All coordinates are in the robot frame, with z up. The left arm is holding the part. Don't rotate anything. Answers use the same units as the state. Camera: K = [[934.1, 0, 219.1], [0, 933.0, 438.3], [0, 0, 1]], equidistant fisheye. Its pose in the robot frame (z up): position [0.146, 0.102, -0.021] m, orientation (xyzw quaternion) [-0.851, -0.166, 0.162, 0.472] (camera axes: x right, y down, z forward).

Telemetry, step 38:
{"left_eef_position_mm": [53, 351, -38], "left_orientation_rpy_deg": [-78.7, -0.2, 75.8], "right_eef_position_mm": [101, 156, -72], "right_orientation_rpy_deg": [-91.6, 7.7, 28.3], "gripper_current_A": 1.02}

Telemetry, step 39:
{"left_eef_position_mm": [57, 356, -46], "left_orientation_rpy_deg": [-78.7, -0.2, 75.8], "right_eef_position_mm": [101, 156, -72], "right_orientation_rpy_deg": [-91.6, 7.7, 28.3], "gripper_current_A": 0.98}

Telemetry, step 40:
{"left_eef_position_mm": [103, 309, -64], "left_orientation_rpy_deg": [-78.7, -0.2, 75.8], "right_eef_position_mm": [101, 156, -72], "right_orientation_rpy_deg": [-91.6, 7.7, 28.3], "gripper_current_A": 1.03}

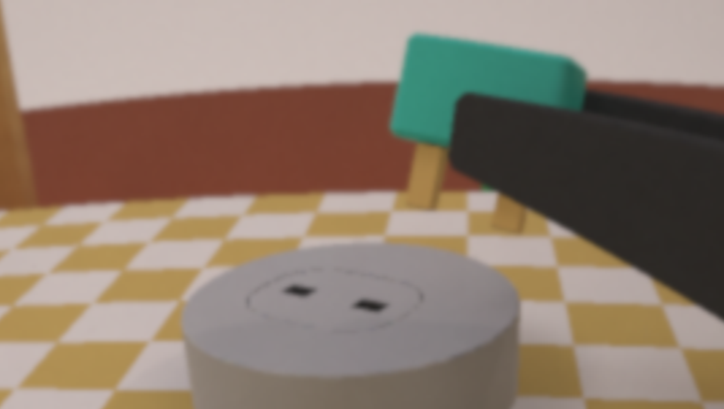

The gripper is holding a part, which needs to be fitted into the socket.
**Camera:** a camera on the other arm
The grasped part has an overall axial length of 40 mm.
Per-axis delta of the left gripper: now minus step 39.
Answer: [46, -47, -18]

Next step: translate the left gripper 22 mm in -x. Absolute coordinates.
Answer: [81, 309, -64]
